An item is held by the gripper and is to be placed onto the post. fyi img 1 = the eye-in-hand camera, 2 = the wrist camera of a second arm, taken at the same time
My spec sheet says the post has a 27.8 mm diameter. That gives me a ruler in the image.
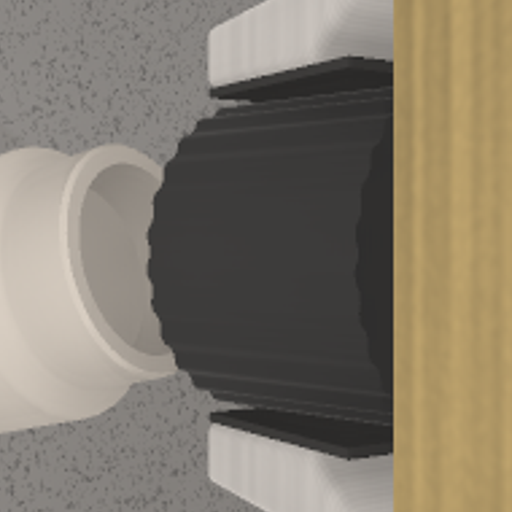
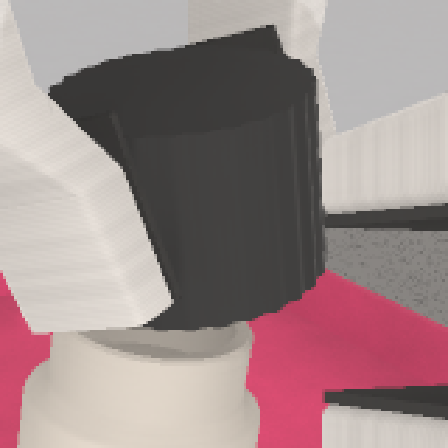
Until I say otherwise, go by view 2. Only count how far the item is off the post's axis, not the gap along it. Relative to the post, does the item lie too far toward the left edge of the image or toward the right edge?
It lies too far toward the right edge.

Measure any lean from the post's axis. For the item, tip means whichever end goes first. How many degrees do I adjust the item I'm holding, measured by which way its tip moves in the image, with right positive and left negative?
-14°

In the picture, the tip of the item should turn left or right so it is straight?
left

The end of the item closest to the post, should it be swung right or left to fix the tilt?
It should be swung left.

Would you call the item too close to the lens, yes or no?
Yes

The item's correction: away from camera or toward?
Away from the camera.

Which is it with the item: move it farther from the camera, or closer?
Move it farther from the camera, 5.0 mm.

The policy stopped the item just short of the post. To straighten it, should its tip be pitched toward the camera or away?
Its tip should be pitched toward the camera.

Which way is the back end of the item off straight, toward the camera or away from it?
Toward the camera, by 7°.

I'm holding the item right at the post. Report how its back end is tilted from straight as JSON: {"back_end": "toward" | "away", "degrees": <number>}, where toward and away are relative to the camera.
{"back_end": "toward", "degrees": 7}
